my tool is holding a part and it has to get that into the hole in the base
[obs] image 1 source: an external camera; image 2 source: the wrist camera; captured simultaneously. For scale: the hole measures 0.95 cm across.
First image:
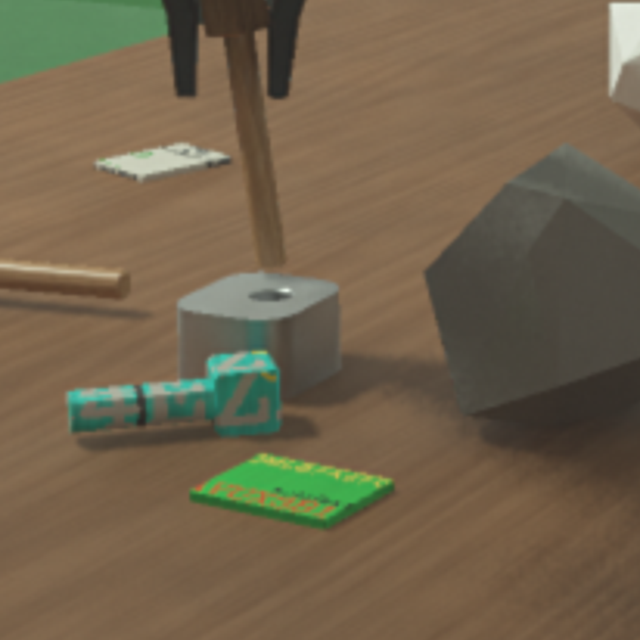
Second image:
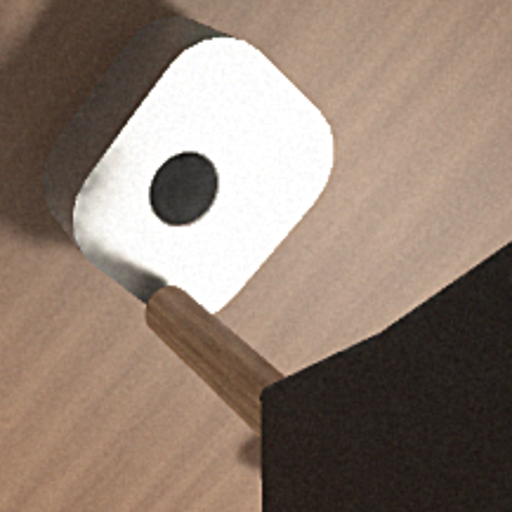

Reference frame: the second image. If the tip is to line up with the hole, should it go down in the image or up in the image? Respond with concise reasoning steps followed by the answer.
Tip at [166, 308], hole at [184, 190]
Gap along the axis ≈ 2.4 mm
Pushed straight in, it lands at [160, 301]
Its miss has a component of 111.1 px down in the image
Scale that way ≈ 7.19 px/mm
Offset = 111.1 / 7.19 = 15.5 mm
=> Up

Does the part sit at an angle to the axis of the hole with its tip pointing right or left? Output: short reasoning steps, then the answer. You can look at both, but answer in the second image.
Tip at [166, 308]
20 mm back along its center line: [233, 370]
If it were straight, that would be at [217, 367]
The difference has a component of 17.7 px right
At about 7.52 px/mm, that's 17.7 / 7.52 = 2.4 mm
Its back end leans asin(2.4 / 20) = 7° that way, so its tip points left
=> Left
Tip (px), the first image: [272, 264]
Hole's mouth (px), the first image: [271, 294]
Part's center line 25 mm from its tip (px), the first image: [256, 157]
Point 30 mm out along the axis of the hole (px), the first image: [268, 161]
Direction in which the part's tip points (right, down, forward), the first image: [0.13, 0.99, 0.09]
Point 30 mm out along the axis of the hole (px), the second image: [275, 266]
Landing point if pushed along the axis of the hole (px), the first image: [272, 275]

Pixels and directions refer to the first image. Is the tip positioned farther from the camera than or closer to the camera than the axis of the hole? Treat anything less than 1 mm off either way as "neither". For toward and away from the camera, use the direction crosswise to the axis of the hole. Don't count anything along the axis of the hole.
Farther
